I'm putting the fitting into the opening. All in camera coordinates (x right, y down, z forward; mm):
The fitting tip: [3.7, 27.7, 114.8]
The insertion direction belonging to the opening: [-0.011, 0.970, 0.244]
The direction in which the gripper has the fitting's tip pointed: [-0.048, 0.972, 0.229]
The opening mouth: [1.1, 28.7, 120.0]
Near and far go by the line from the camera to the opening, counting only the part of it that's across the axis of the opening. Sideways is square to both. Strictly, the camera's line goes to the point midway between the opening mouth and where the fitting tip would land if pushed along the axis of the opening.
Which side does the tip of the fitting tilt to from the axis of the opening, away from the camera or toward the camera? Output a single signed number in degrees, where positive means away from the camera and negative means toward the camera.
-1
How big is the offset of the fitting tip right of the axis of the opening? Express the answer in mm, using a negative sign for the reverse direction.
2.7
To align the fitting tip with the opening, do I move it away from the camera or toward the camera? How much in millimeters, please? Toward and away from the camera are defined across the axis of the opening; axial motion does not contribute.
away, 4.7 mm
